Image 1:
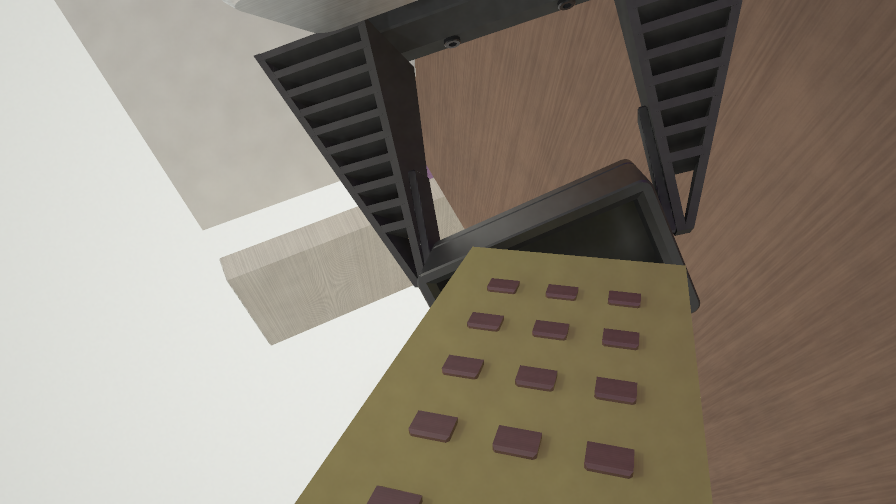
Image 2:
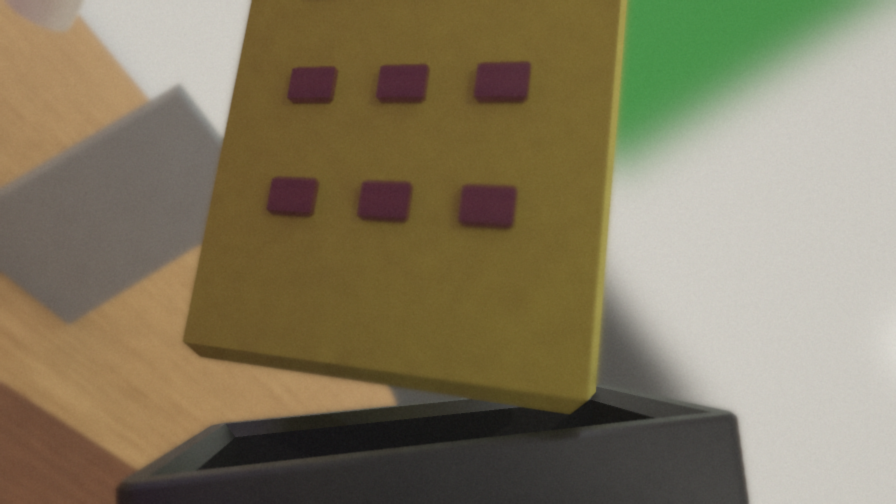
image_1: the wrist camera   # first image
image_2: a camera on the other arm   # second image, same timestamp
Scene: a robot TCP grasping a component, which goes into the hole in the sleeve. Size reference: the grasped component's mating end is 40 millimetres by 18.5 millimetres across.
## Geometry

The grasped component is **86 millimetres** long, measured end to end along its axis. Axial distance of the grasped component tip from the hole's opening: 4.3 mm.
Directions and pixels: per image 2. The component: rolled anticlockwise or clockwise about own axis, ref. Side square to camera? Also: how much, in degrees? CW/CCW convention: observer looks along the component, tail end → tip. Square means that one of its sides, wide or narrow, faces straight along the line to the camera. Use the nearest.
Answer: clockwise, 21°

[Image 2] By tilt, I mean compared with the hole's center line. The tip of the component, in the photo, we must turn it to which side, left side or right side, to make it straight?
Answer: right

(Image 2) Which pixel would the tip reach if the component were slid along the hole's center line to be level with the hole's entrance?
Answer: (399, 422)

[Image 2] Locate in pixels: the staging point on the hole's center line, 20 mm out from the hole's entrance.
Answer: (420, 233)

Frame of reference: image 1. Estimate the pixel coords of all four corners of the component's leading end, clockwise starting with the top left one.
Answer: (481, 250), (676, 268), (666, 340), (482, 317)

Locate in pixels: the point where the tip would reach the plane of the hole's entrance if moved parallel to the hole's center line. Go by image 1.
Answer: (570, 286)

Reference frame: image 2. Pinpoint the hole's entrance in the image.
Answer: (433, 418)

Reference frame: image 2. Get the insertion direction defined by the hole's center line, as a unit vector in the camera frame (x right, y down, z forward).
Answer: [0.08, 0.99, -0.13]

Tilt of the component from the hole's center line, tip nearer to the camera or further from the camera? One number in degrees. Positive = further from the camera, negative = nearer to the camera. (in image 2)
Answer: -1

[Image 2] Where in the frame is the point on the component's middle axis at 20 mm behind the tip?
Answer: (422, 198)

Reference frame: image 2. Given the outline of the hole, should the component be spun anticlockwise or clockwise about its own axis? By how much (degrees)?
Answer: anticlockwise, 25°

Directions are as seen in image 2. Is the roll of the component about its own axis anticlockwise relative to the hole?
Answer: no

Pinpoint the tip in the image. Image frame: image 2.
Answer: (397, 381)

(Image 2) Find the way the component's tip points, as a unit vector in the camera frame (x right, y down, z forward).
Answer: [-0.12, 0.98, -0.17]

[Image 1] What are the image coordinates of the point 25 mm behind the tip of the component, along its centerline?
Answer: (553, 367)

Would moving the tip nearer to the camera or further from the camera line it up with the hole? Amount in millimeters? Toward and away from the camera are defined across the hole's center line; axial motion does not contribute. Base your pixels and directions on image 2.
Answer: further, 0.5 mm

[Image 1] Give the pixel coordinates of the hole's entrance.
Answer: (554, 293)

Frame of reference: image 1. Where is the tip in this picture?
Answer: (572, 294)

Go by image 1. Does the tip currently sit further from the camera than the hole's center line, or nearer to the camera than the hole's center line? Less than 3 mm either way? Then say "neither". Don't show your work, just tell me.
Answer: neither

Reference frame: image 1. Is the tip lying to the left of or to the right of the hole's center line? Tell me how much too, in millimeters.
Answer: right, 3.4 mm

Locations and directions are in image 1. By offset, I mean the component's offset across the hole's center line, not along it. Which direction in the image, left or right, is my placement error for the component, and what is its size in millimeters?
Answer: Right, 3.4 mm
